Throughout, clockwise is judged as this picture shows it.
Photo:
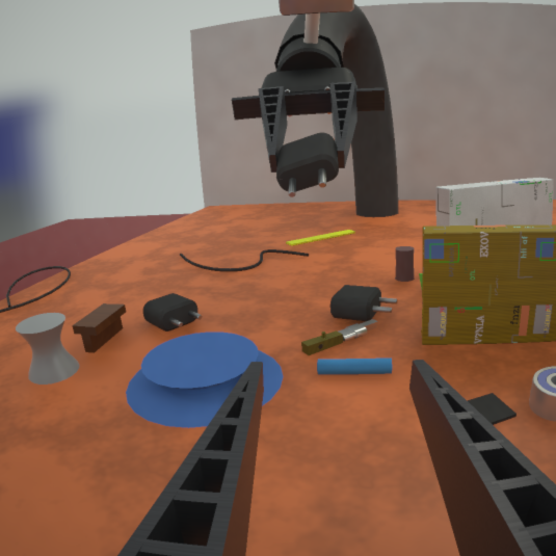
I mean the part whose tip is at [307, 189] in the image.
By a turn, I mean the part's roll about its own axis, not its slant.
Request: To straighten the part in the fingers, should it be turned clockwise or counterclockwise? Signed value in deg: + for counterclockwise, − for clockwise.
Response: -17
